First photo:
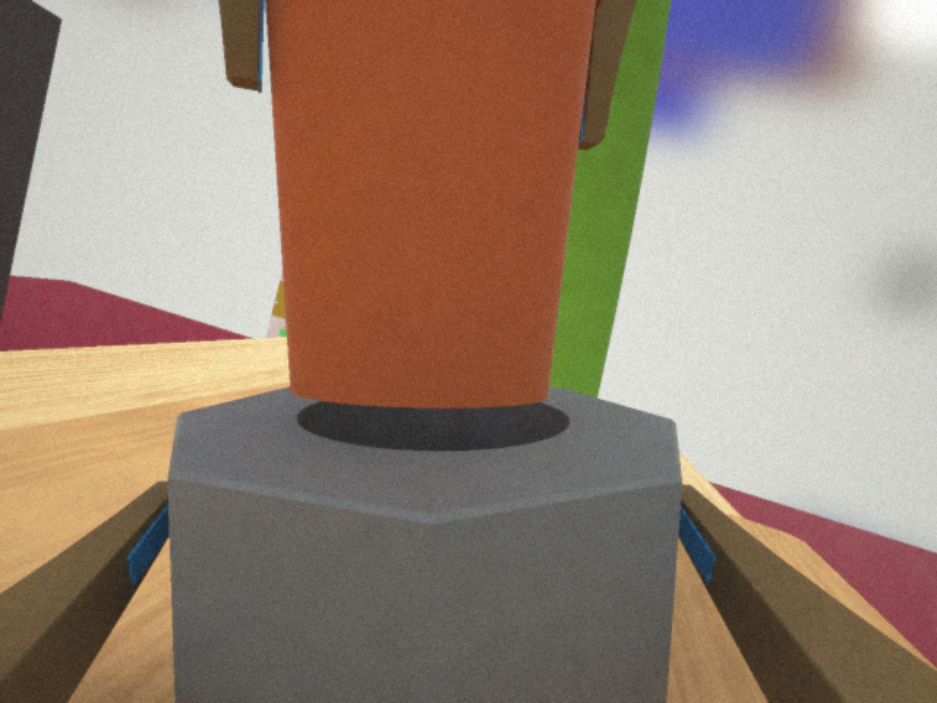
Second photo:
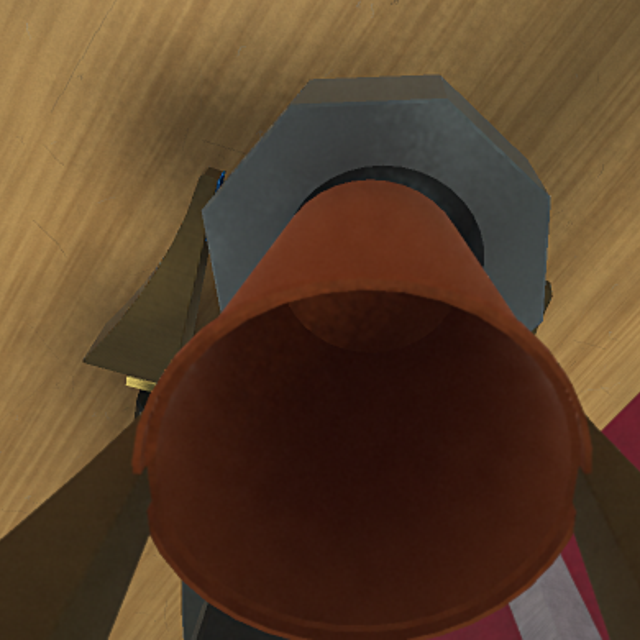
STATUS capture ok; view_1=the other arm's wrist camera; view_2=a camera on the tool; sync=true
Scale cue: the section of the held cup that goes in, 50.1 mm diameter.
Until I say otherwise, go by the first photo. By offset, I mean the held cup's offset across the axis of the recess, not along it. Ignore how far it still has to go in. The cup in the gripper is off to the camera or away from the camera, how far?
To the camera, 2 mm.
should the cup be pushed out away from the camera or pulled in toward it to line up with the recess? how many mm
pushed out away from the camera, 2 mm
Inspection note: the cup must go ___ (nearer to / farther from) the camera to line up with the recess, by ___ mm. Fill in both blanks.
Farther from, 2 mm
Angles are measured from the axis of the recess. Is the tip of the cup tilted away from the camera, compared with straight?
No
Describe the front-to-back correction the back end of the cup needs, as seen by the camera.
Leaning toward the camera
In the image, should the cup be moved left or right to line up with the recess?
Right
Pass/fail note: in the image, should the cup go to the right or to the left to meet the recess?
To the right
